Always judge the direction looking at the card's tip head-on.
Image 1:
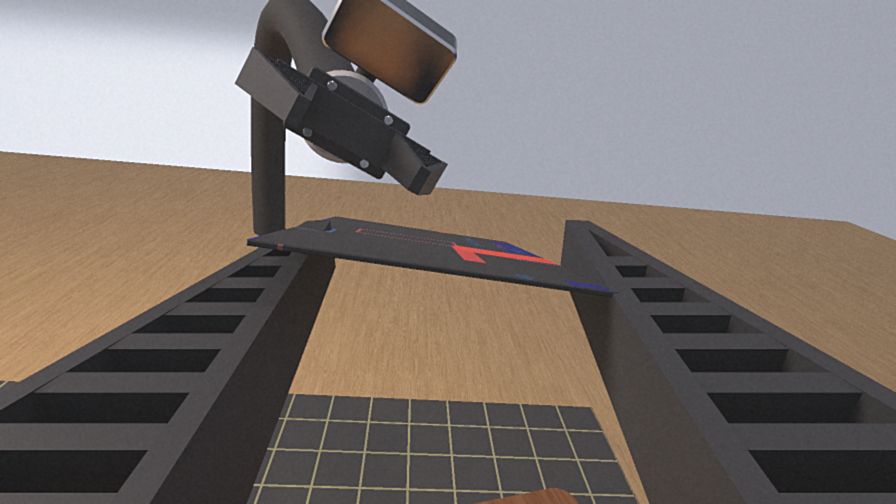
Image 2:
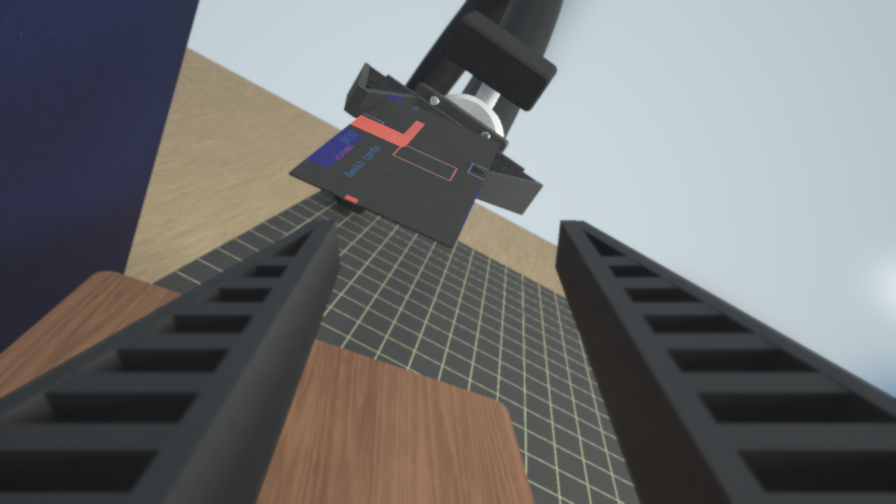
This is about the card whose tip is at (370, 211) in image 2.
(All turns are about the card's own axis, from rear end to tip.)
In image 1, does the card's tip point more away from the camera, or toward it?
Away
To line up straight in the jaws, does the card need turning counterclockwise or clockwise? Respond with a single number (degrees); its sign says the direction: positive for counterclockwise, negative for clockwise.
-9
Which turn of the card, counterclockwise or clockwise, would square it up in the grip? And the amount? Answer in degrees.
9 degrees clockwise
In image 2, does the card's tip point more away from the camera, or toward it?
Toward
